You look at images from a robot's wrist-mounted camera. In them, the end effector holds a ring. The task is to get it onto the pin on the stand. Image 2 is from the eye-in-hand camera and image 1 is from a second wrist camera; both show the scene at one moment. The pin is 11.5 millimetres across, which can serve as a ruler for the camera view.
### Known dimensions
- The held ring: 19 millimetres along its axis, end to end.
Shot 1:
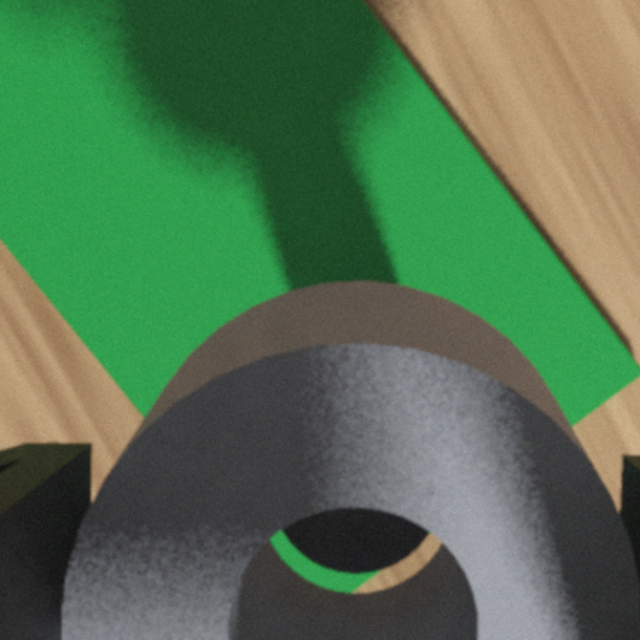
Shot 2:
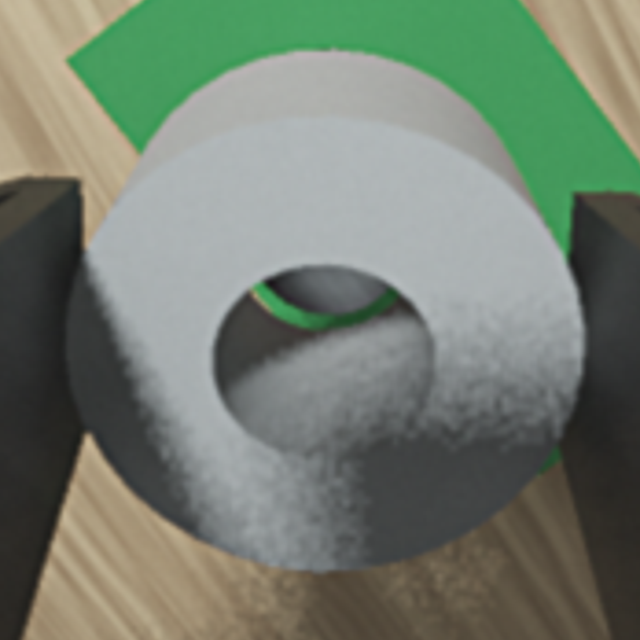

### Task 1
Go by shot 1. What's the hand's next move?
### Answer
It's lined up and straight, so push it straight on.
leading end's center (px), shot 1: (357, 500)
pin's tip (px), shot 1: (357, 491)
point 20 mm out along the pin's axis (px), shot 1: (353, 628)
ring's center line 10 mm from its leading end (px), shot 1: (355, 560)
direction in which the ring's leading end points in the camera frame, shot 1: [-0.03, -0.08, 1.00]
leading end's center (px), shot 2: (326, 250)
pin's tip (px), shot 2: (327, 244)
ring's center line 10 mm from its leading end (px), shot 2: (325, 306)
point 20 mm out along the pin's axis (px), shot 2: (324, 366)
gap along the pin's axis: 1 mm
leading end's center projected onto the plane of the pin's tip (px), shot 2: (326, 243)
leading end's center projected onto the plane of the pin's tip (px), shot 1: (357, 492)
